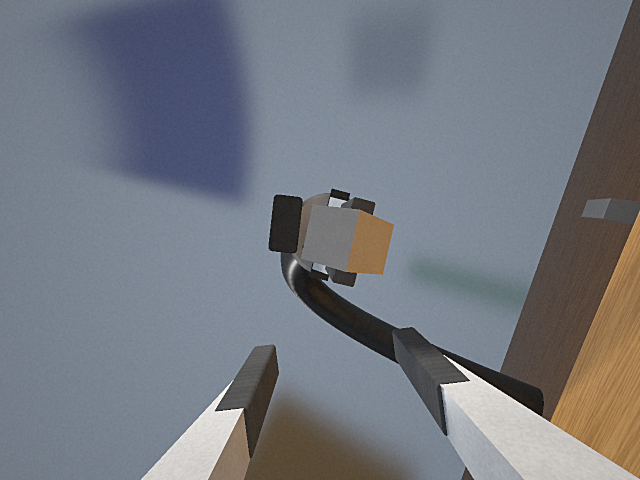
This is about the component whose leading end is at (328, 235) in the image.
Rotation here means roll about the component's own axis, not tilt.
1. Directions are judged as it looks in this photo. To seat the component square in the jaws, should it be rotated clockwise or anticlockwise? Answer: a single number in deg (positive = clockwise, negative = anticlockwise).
3

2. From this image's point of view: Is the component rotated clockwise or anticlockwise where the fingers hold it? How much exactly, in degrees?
3° anticlockwise

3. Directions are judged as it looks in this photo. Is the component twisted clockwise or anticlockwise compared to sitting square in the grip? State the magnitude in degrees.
3° anticlockwise
